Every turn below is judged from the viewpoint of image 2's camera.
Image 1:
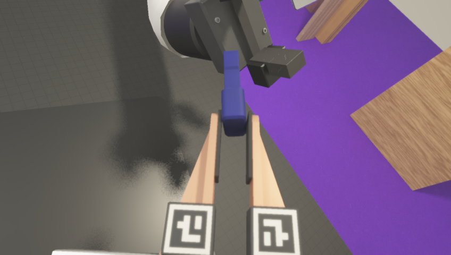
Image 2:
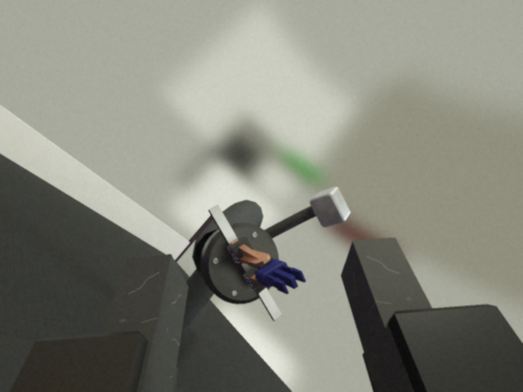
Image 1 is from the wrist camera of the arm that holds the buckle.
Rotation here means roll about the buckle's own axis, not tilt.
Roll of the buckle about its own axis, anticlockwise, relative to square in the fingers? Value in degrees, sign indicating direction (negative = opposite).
-5
